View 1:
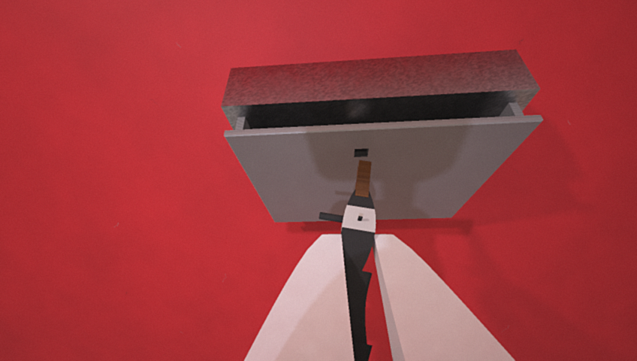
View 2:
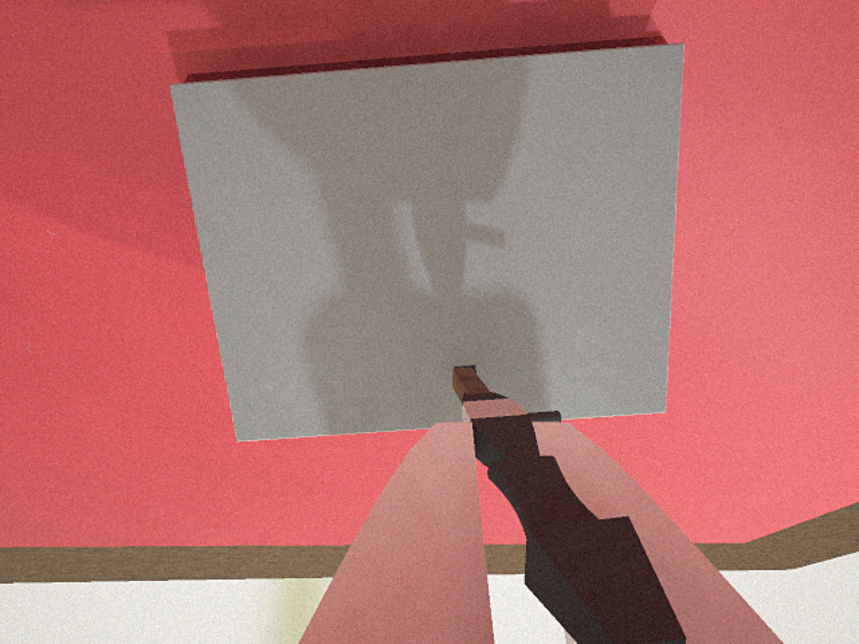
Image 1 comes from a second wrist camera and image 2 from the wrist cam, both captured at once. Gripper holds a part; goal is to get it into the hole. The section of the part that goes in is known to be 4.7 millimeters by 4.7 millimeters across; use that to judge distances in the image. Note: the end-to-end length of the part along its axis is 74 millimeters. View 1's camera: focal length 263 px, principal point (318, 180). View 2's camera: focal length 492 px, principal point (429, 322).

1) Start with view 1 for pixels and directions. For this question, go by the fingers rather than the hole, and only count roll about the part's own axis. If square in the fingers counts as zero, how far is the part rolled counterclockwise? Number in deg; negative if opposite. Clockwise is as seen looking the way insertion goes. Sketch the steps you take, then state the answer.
Across its tip, its midline runs from (358, 163) to (370, 164)
Square in the fingers, that would run from (358, 163) to (370, 164)
So it's rolled about 0°
Final answer: 0
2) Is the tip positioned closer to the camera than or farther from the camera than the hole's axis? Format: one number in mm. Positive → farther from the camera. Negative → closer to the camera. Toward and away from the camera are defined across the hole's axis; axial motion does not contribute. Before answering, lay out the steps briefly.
View 1: tip at (364, 164), hole at (361, 152)
View 2: tip at (461, 377), hole at (465, 376)
Let g be the gap along the axis, d the offset away from view 1's camera, and s the offset to the right in view 1
s ≈ 0.8 mm
In view 1 it looks 4.4 mm out along the axis: 0.81 g + 0.59 d = 4.4
In view 2 it looks 0.1 mm out along the axis: 0.36 g - 0.93 d = 0.1
Solving: g = 4.3 mm, d = 1.6 mm
Final answer: 1.6
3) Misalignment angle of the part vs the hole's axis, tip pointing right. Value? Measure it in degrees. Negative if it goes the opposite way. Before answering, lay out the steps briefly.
Tip at (364, 164)
30 mm back along its center line: (356, 238)
If it were straight, that would be at (372, 239)
The difference has a component of 15.5 px left
At about 3.07 px/mm, that's 15.5 / 3.07 = 5.0 mm
Its tail end leans asin(5.0 / 30) = 10° that way, so its tip points right
Final answer: 10
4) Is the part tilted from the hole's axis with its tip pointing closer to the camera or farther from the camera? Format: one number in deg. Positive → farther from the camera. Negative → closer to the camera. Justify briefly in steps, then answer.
If it were straight, the part would be seen about 57° from end-on
It's seen about 55° from end-on
Its tail end leans 57 - 55 = 2° closer to the camera, so its tip points farther from the camera
Final answer: 2
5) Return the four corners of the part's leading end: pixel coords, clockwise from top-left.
(359, 159), (371, 161), (369, 168), (357, 166)
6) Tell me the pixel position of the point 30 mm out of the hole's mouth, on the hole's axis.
(368, 225)
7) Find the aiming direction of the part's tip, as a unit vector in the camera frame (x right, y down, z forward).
[0.17, -0.85, 0.50]
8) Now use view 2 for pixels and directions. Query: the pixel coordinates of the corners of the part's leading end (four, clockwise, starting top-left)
(452, 368), (471, 367), (471, 385), (452, 386)
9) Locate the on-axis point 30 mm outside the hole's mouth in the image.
(476, 433)
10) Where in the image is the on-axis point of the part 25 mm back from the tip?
(493, 424)
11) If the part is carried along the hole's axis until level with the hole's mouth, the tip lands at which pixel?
(460, 370)
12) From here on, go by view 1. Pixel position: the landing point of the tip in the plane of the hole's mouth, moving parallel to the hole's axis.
(363, 155)
